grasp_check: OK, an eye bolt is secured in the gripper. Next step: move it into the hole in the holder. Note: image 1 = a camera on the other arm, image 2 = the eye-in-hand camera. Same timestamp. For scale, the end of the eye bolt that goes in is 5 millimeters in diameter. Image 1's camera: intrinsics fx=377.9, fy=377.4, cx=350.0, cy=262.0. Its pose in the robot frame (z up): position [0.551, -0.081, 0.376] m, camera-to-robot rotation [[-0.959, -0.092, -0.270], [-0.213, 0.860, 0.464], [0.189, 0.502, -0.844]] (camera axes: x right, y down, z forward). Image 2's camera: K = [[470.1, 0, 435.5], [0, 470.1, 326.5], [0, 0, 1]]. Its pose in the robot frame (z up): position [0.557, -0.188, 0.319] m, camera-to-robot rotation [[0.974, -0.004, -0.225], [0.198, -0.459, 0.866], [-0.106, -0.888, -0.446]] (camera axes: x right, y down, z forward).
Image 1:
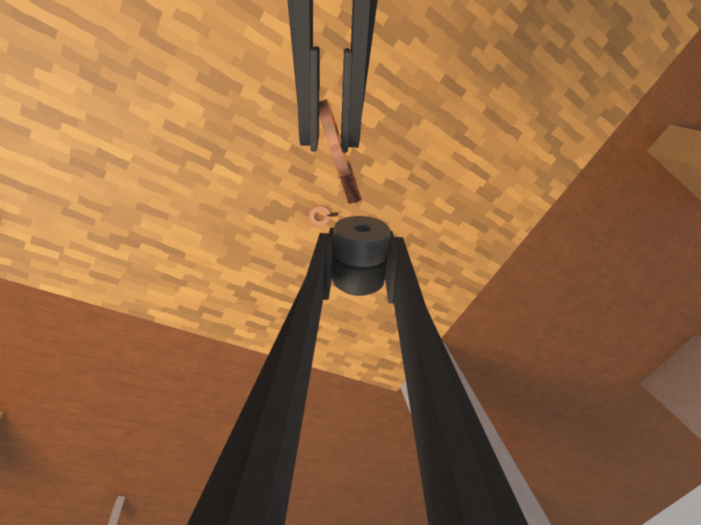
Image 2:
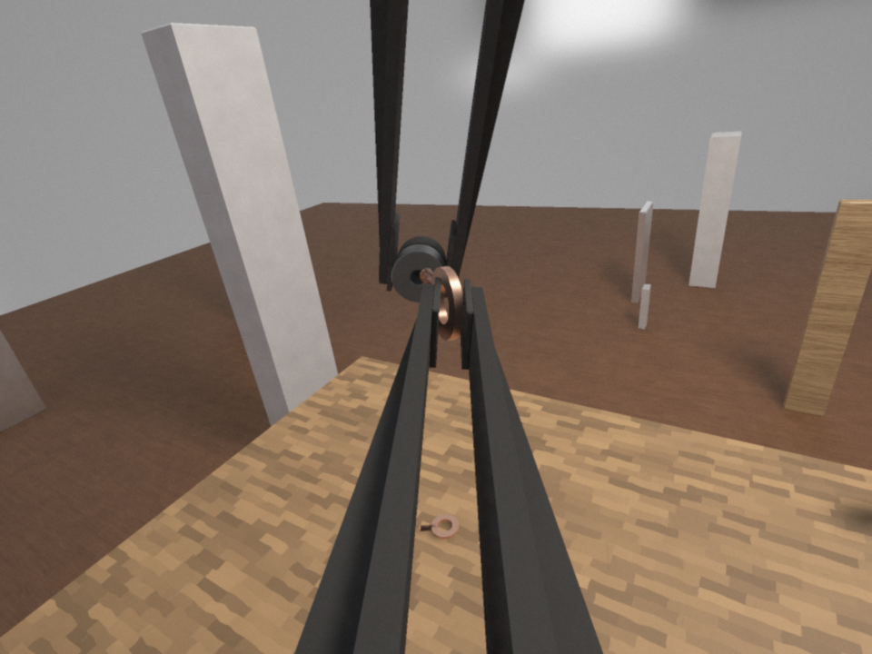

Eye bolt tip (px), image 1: (355, 201)
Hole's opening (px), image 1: (362, 227)
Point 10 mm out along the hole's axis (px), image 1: (364, 200)
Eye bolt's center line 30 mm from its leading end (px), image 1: (323, 106)
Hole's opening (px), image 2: (418, 278)
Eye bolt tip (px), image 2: (426, 274)
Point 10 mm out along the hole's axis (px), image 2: (416, 287)
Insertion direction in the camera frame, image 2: [0.03, -0.43, 0.90]
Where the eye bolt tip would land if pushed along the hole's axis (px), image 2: (428, 263)
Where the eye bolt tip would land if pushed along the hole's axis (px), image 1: (352, 234)
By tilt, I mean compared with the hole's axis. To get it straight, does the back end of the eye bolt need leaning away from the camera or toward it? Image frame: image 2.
Toward the camera
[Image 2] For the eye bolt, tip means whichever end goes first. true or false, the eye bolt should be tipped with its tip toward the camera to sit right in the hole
false
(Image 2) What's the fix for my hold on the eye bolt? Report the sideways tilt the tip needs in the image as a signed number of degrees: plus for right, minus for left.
22°
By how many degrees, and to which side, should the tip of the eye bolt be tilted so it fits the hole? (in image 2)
22° to the right
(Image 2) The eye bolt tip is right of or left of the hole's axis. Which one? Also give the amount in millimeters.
Right, 2.7 mm
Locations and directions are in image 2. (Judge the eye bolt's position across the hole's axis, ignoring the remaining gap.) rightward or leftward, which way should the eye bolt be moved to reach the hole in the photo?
leftward
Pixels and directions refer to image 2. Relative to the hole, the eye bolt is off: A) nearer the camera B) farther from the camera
A
